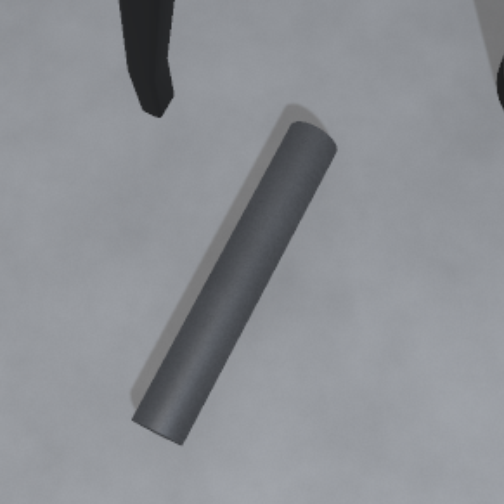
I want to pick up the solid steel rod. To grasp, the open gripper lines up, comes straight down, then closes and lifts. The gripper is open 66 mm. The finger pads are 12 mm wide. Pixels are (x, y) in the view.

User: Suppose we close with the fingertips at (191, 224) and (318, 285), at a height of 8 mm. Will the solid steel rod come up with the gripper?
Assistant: Yes.
